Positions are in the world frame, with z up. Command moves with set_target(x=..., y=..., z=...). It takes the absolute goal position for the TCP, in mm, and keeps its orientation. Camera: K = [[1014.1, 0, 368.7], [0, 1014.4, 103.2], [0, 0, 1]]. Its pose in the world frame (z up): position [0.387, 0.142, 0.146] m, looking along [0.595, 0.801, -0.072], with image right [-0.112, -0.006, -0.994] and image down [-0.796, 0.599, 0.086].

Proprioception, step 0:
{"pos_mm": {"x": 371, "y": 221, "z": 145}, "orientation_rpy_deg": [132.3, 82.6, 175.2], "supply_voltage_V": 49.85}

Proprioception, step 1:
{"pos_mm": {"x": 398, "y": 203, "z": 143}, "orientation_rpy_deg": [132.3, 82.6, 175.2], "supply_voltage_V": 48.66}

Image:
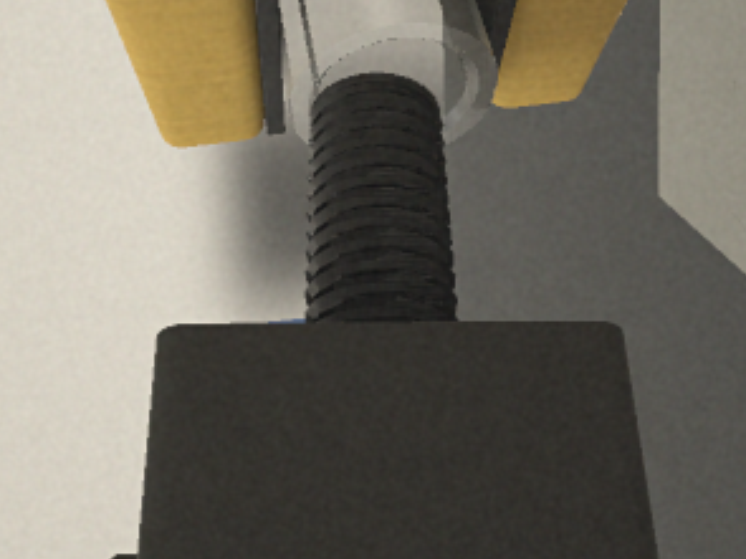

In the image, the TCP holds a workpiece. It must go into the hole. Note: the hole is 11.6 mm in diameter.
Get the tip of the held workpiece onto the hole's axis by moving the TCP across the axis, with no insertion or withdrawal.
set_target(x=398, y=203, z=141)
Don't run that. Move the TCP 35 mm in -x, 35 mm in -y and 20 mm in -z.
set_target(x=363, y=168, z=123)
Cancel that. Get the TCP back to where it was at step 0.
set_target(x=371, y=221, z=145)
